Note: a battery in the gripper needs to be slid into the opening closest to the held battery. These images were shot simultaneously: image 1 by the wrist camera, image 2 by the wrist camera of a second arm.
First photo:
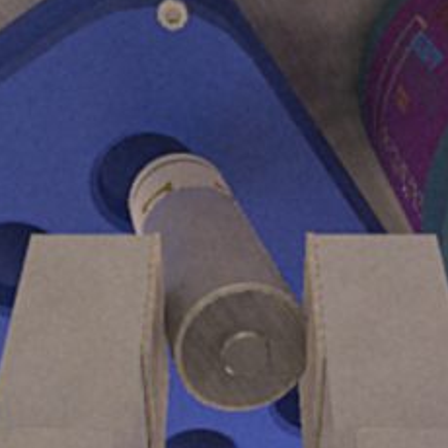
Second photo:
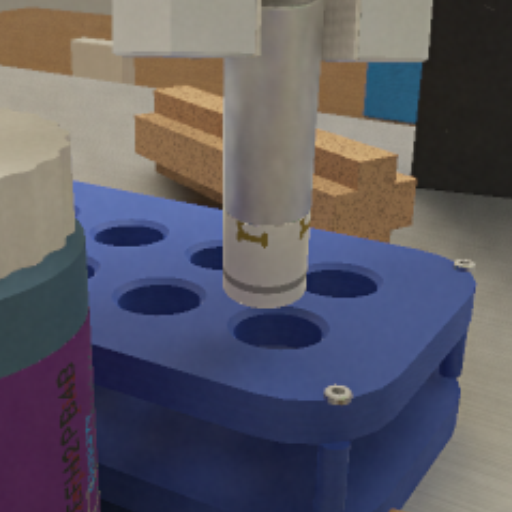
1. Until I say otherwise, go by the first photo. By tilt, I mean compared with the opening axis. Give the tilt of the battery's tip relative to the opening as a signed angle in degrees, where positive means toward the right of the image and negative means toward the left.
-6°
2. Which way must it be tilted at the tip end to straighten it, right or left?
right
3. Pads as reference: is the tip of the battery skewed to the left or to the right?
Left
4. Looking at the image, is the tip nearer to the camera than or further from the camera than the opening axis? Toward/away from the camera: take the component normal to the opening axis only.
Nearer
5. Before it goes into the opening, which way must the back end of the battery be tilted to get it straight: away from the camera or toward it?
The back end must be tilted 9° away from the camera.
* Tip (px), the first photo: x=178, y=201
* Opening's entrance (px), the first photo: x=149, y=184
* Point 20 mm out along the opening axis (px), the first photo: x=152, y=248
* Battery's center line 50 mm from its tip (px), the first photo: x=244, y=350
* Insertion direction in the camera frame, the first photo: [-0.09, -0.53, 0.84]
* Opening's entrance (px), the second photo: x=278, y=326
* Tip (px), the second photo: x=264, y=286
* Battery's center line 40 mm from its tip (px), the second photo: x=271, y=60
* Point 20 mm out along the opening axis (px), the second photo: x=282, y=220
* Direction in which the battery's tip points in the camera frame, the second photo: [0.01, 0.81, 0.58]
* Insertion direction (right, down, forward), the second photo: [0.00, 0.90, 0.43]
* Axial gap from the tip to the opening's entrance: 9 mm
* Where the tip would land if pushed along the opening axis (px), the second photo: x=262, y=334
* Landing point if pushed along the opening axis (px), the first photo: x=176, y=173
